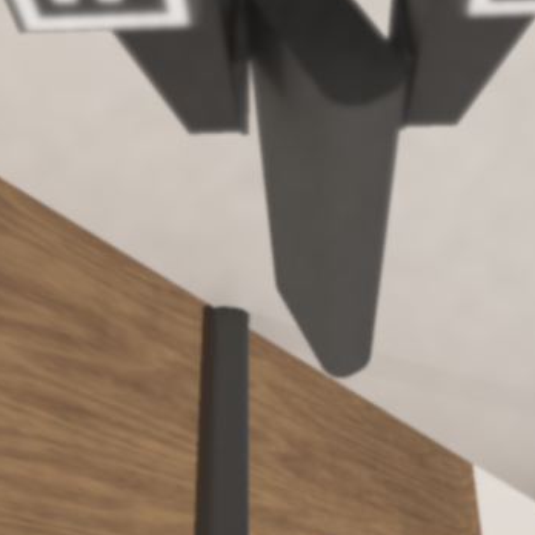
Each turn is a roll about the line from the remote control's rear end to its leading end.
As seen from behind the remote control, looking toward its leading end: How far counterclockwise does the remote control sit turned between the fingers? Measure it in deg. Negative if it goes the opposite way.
27
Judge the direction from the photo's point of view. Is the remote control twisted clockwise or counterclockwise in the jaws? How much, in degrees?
27° counterclockwise
